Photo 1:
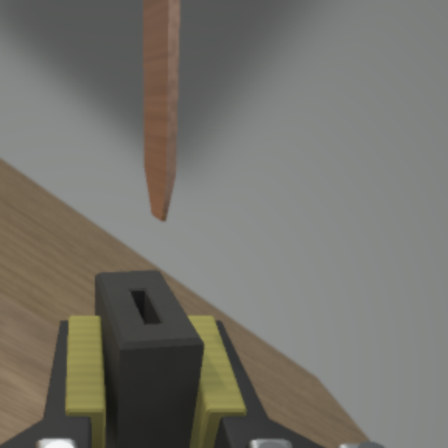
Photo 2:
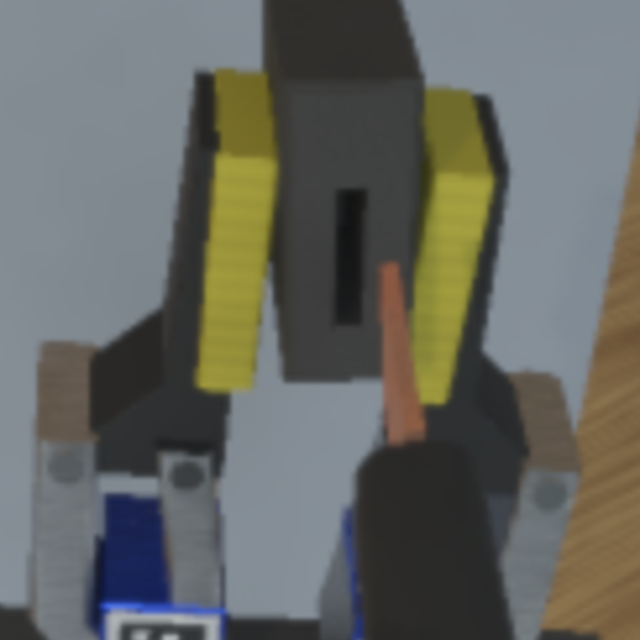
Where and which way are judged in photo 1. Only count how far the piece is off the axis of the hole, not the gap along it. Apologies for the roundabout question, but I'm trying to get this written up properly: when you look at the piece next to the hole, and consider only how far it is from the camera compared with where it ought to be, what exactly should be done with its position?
Move it closer to the camera
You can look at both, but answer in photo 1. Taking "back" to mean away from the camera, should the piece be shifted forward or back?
forward
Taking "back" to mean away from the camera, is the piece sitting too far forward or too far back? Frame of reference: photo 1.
too far back
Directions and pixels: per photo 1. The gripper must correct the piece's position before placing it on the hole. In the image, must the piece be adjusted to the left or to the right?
To the left
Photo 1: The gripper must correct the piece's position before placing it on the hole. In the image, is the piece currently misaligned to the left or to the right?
To the right
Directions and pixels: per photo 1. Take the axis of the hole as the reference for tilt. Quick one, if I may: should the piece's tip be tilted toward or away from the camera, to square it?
Away
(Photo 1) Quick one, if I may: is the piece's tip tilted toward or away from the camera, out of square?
Toward
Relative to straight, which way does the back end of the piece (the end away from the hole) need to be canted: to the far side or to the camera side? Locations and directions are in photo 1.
Camera side
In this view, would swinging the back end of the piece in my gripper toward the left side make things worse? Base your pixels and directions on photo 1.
Yes
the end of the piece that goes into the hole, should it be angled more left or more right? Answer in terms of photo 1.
left
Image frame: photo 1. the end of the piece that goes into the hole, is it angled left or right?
right
